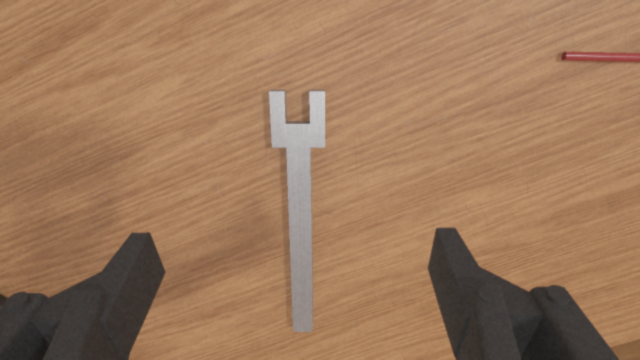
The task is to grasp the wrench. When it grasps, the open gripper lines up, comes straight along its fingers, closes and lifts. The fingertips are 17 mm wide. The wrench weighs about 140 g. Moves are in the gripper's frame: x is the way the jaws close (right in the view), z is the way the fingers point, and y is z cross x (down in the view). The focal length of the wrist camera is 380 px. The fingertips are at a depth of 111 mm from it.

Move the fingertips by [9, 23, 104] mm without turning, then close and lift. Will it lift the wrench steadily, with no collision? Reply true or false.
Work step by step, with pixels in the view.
Open fingertips: [251, 143] and [397, 140]
Their height above the table: 5 mm
Way in: clear.
The fingers overlap it by 5 mm from their tips.
Width at the pads: 29 mm
Once gripped, the pads press on it head-on.
Weight: about 140 g
Center of mass: [300, 212]
The pads can hold that.
Answer: true

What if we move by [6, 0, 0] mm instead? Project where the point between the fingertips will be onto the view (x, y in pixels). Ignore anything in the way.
[314, 251]

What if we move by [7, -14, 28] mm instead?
[318, 159]

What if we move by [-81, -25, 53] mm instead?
[80, 101]

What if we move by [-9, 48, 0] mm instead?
[279, 343]

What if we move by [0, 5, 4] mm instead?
[295, 252]

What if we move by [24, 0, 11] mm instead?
[373, 225]

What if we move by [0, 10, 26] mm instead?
[300, 219]
